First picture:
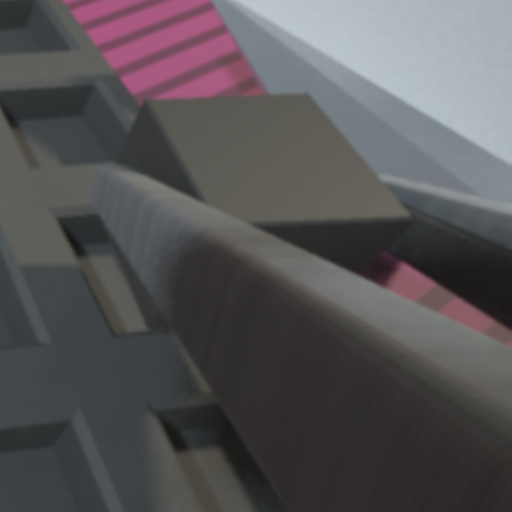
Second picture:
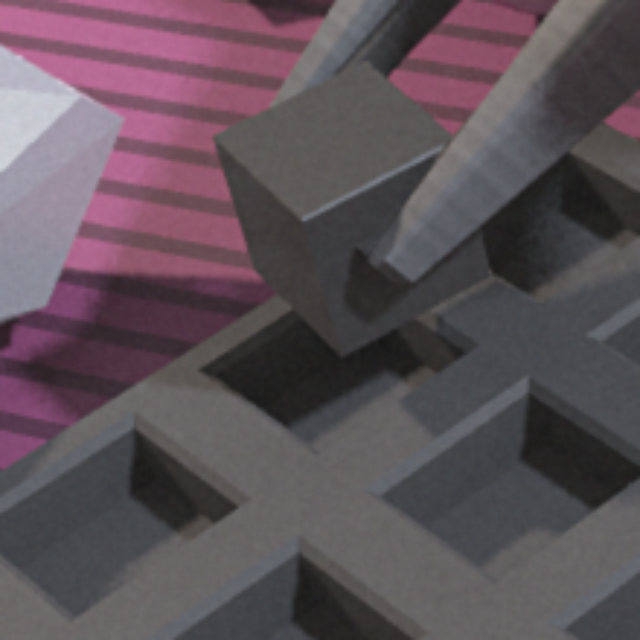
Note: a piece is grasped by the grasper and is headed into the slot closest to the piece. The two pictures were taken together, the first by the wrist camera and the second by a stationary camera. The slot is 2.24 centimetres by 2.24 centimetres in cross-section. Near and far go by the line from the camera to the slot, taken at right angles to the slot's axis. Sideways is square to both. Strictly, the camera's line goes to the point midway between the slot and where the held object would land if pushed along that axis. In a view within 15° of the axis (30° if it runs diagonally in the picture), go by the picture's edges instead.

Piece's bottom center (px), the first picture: [193, 261]
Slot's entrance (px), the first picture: [152, 260]
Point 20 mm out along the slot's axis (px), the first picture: [212, 172]
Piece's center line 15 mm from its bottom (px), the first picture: [241, 190]
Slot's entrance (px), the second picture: [338, 357]
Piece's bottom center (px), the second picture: [373, 275]
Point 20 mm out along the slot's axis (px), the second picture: [295, 231]
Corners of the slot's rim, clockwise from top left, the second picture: [211, 368], [357, 274], [466, 346], [318, 446]
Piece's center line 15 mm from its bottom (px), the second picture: [347, 180]
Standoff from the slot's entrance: 9.3 mm
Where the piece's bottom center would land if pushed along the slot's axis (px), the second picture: [391, 332]
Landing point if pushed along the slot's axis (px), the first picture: [165, 298]
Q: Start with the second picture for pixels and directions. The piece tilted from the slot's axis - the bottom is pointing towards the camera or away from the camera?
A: Away
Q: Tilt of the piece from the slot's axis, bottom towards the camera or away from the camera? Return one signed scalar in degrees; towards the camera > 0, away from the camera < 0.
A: -3
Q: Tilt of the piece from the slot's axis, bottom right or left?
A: Left
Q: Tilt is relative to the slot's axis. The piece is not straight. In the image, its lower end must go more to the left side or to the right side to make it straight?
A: right
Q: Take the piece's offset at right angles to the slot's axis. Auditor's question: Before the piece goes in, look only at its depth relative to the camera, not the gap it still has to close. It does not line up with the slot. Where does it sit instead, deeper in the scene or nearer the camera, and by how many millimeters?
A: Deeper in the scene, 1.6 mm
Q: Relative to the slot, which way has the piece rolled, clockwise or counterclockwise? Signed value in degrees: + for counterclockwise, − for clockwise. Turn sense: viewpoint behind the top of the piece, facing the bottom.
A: -6
